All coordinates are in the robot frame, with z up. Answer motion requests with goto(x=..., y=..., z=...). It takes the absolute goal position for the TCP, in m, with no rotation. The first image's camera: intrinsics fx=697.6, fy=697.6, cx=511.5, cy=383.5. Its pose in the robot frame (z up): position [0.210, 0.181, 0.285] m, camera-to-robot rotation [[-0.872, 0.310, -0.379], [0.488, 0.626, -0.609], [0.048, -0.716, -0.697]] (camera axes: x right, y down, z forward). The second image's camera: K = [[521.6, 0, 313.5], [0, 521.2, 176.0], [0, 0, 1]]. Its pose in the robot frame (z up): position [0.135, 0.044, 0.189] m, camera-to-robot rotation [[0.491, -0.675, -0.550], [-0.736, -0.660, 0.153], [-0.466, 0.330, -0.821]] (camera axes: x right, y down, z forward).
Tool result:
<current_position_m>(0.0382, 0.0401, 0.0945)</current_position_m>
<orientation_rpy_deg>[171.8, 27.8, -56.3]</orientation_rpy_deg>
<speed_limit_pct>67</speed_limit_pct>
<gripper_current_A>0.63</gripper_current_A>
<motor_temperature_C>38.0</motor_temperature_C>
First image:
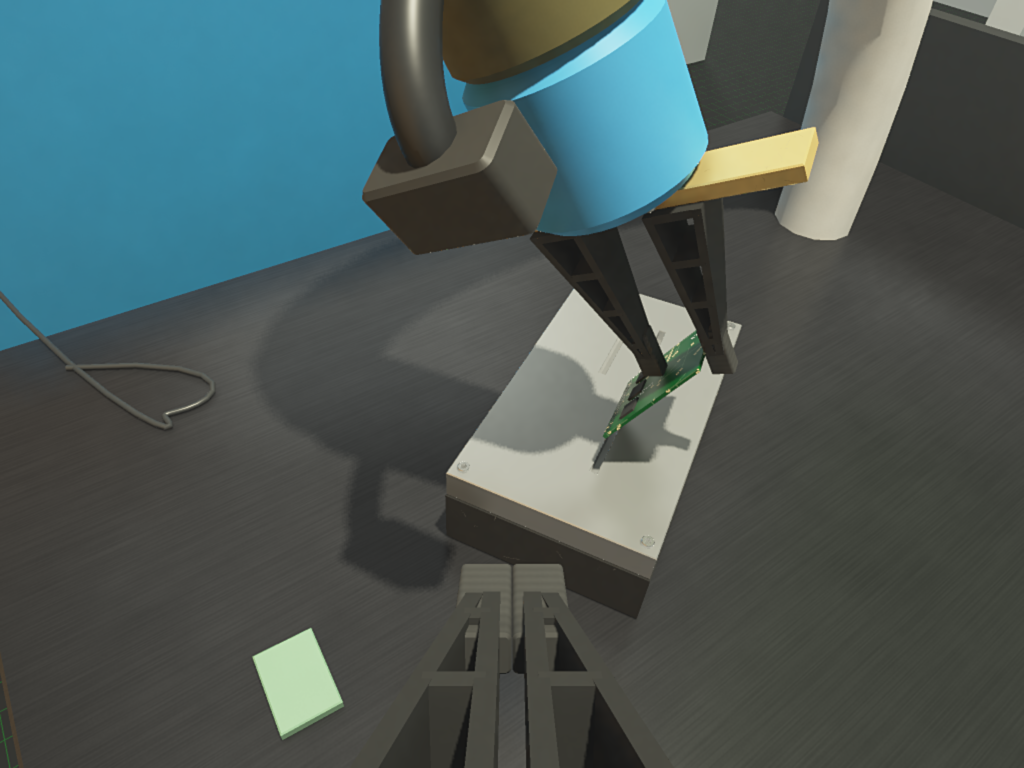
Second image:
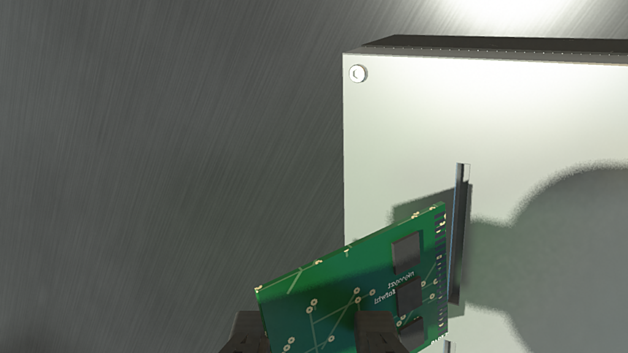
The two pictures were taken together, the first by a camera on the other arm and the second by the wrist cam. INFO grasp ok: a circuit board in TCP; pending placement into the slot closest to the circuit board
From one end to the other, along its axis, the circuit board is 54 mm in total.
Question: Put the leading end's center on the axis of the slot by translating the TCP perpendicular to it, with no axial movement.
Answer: goto(x=0.0404, y=0.0422, z=0.0945)
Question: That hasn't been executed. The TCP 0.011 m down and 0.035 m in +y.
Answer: goto(x=0.0382, y=0.0751, z=0.0835)
